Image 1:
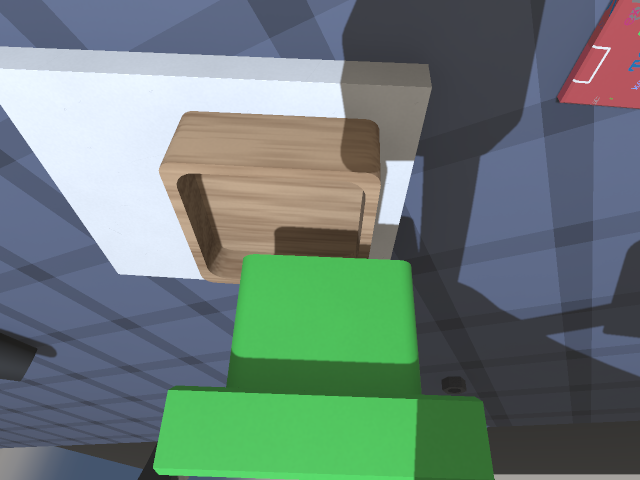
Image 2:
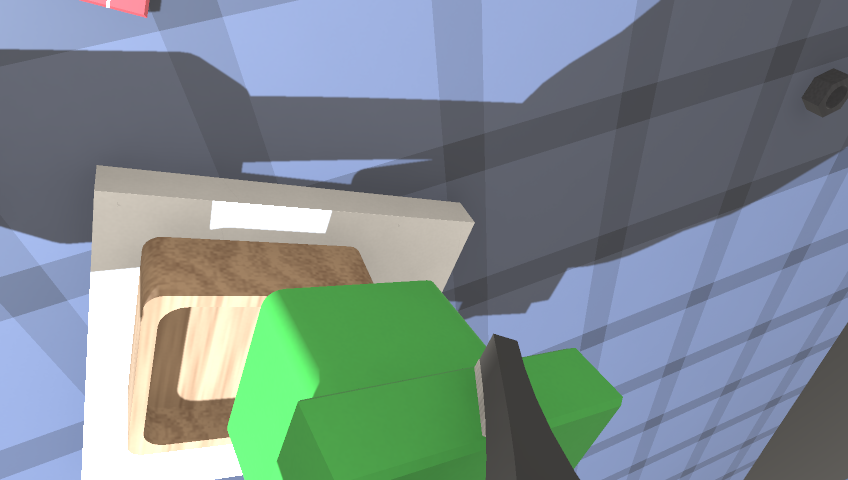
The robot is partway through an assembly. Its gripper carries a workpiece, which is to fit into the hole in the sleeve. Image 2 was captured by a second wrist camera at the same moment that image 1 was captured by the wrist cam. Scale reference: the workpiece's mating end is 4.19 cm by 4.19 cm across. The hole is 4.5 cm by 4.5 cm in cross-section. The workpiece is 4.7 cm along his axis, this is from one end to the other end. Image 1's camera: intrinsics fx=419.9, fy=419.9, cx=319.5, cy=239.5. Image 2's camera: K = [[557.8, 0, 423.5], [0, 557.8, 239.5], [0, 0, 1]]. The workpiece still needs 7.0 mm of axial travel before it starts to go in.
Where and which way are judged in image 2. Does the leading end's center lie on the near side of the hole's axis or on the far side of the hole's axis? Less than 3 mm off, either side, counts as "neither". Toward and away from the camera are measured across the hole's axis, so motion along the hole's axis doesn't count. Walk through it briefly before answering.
Image 2: leading end at [334, 356], hole at [256, 377]
Image 1: leading end at [324, 289], hole at [276, 237]
Let g be the gap along the axis, d the offset away from image 2's camera, and s the offset to the right in image 2
s ≈ 18.0 mm
In image 2 it looks -0.1 mm out along the axis: 0.78 g + 0.62 d - 0.05 s = -0.1
In image 1 it looks 15.9 mm across the axis (right is positive): -0.85 d + 0.53 s = 15.9
Solving: g = 7.0 mm, d = -7.5 mm
Final answer: Near side
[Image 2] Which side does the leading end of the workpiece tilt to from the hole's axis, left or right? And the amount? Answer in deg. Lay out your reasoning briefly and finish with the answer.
Leading end at [334, 356]
30 mm back along its center line: [397, 467]
If it were straight, that would be at [374, 476]
The difference has a component of 24.3 px right
At about 5.34 px/mm, that's 24.3 / 5.34 = 4.6 mm
Its tail end leans asin(4.6 / 30) = 9° that way, so its leading end points left
Final answer: Left, 9°
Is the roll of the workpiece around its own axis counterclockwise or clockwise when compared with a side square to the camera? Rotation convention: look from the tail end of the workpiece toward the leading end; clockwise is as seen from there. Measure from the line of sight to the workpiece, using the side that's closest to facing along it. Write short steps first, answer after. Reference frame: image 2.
Across its leading end, its midline runs from [243, 370] to [409, 345]
Square to the camera, that would run from [249, 407] to [413, 309]
So it's rolled about 35° clockwise
Final answer: Clockwise
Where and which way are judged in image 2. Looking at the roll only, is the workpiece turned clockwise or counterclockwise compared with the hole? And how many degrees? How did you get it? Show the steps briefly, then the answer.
Across its leading end, its midline runs from [243, 370] to [409, 345]
Matched to the hole, that would run from [242, 372] to [410, 343]
So it's rolled about 2° clockwise
Final answer: Clockwise, 2°
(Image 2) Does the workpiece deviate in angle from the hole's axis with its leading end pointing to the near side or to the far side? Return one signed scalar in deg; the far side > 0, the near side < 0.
-1
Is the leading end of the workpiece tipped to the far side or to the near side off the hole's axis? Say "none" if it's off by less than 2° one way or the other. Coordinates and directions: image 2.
none
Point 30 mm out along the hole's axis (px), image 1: [258, 342]
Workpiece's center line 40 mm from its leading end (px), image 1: [320, 445]
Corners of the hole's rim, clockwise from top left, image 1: [171, 172], [367, 182], [354, 286], [210, 277]
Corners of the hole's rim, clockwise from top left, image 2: [160, 307], [371, 306], [324, 426], [141, 447]
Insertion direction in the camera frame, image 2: [-0.36, -0.60, 0.71]
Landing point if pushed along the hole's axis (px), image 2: [327, 334]
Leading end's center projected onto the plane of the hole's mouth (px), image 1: [325, 269]
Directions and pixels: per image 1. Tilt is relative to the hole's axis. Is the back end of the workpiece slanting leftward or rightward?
It slants rightward.
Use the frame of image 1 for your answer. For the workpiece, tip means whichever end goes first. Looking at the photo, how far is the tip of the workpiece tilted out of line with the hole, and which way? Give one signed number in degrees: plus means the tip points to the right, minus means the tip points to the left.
-3°
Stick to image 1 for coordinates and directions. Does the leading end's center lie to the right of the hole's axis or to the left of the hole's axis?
Right
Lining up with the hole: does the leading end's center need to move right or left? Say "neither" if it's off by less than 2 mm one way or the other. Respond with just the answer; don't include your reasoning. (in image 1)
Left
